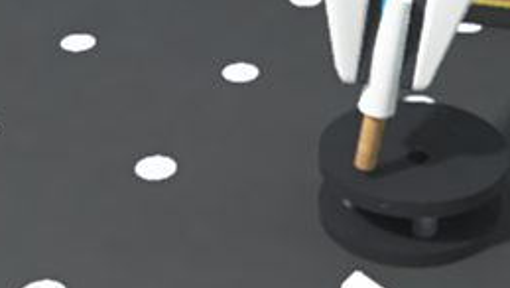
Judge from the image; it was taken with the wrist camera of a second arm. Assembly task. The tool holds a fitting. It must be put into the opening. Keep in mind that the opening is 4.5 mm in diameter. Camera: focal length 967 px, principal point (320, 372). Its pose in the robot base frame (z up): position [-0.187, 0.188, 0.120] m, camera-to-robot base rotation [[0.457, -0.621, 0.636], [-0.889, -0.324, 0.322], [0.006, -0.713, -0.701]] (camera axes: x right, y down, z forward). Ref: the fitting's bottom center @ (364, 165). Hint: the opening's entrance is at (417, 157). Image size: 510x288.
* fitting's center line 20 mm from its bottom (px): (385, 67)
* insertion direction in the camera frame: [-0.01, 0.71, 0.70]
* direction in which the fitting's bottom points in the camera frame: [-0.15, 0.72, 0.68]
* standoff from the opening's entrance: 2.5 mm
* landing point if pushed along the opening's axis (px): (364, 176)
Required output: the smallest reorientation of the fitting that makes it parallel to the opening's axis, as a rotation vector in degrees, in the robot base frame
[-7, -5, 0]
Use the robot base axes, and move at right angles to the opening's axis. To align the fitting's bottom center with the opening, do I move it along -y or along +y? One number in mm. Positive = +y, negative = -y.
-6.5
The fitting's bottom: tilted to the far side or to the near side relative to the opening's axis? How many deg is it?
near side, 2°
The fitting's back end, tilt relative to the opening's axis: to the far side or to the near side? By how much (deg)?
far side, 2°
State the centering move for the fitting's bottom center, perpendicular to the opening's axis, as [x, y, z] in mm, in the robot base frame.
[11.1, -6.5, 0.0]
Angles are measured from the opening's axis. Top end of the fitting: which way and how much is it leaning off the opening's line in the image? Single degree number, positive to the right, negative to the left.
8°
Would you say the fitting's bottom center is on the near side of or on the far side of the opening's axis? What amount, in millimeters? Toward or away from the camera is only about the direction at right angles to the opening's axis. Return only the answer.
near side, 7.9 mm
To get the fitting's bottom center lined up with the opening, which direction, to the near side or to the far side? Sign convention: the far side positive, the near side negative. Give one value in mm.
7.9
